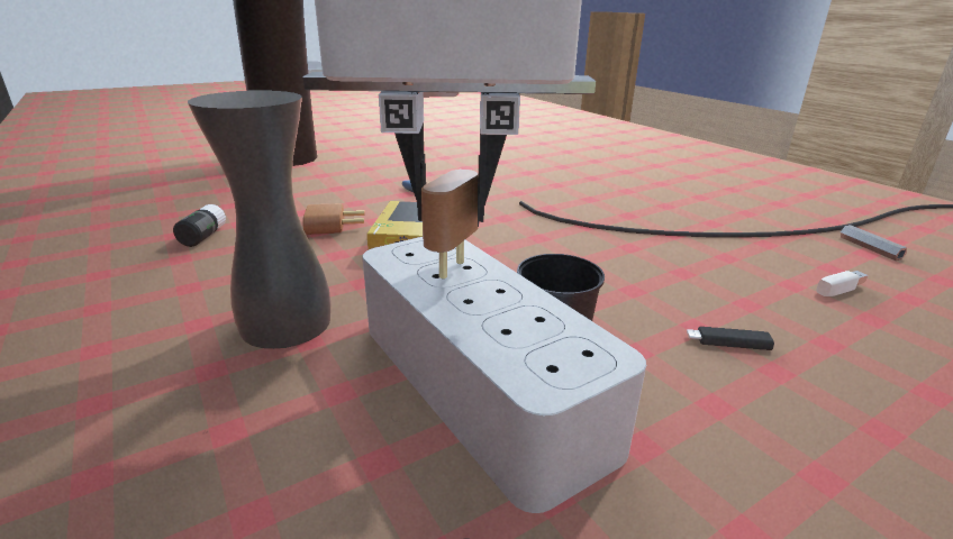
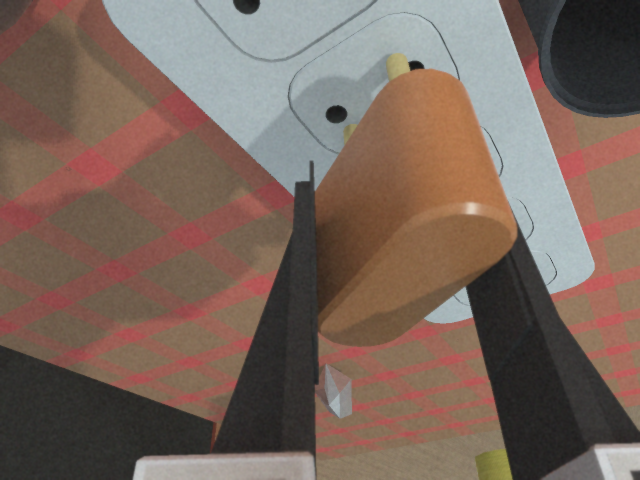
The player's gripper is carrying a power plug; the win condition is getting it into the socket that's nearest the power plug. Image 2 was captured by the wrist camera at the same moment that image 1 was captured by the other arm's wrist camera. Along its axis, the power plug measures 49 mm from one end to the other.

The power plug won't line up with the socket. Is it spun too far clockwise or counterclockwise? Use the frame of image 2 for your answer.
It's spun 31° too far counterclockwise.
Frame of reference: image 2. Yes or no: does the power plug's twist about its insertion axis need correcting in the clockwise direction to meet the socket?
Yes
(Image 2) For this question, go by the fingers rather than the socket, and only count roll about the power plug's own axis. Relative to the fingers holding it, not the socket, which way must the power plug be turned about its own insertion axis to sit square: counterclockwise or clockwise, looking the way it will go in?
Counterclockwise
